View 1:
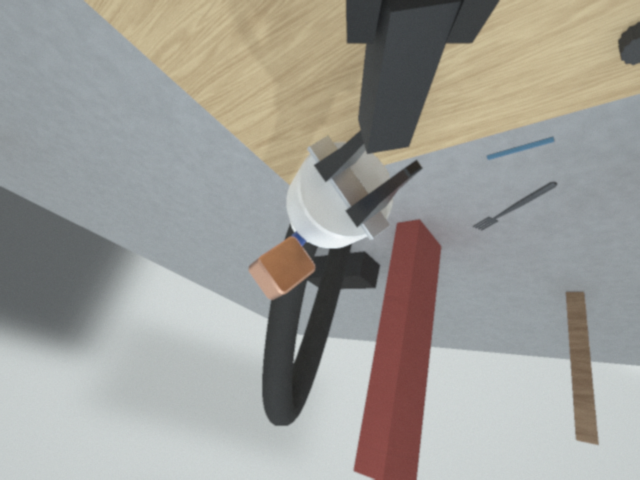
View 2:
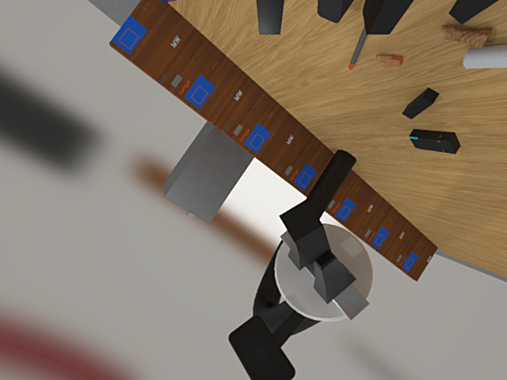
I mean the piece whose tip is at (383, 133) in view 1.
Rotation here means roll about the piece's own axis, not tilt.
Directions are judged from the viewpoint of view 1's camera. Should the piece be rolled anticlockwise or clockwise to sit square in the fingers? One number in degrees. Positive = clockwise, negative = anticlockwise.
9.9
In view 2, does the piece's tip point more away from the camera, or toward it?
toward
